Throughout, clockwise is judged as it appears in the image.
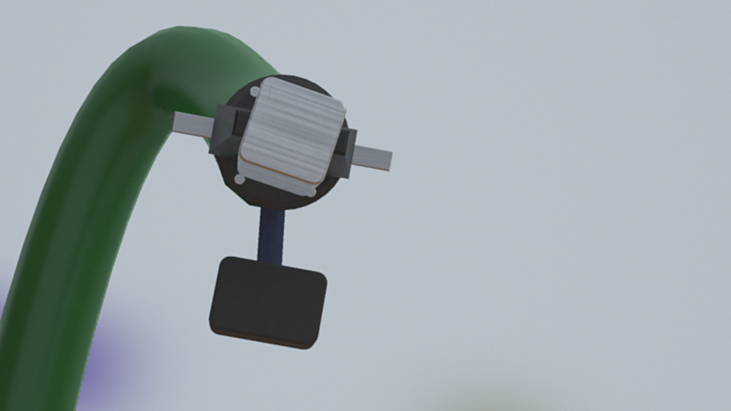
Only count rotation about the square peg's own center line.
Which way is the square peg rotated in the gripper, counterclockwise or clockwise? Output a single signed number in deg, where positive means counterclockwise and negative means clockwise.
-9
